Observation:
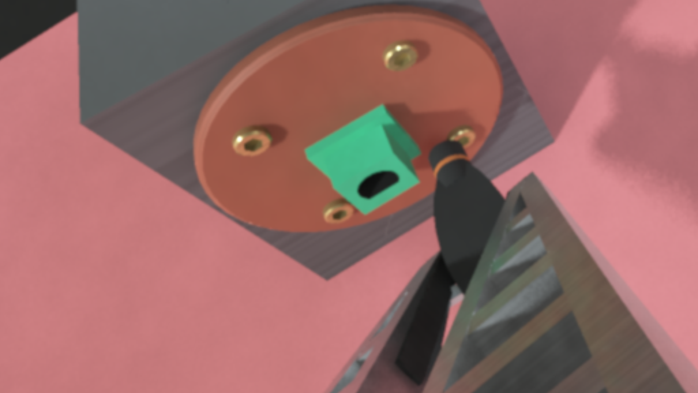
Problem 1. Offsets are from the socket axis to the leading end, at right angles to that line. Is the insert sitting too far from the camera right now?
No
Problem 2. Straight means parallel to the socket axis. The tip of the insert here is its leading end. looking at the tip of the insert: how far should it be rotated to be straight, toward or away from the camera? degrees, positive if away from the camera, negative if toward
-2°
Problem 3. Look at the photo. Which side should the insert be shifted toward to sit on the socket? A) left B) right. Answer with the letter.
A
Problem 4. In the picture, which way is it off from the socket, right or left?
right
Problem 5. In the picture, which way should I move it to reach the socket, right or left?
left
